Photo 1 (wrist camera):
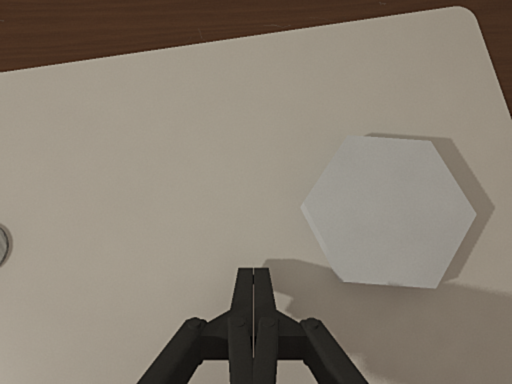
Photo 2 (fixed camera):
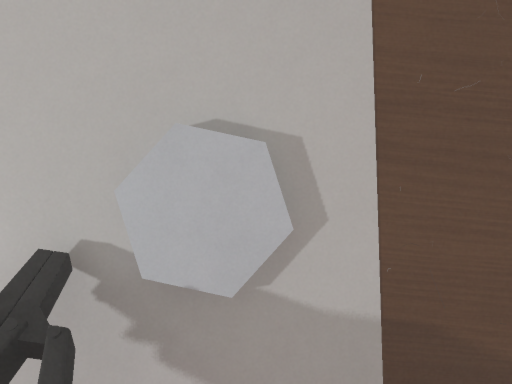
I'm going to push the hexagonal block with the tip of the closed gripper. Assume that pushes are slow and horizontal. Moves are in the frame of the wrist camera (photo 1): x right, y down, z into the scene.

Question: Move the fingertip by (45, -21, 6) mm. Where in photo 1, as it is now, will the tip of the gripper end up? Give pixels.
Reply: (352, 228)

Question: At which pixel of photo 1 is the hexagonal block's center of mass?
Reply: (385, 210)

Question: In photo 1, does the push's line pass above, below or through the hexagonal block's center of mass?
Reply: Through it

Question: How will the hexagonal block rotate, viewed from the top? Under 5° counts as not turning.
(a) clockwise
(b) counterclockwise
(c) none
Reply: c

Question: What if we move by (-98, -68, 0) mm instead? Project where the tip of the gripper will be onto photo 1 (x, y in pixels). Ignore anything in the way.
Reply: (31, 123)

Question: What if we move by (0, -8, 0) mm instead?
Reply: (253, 259)
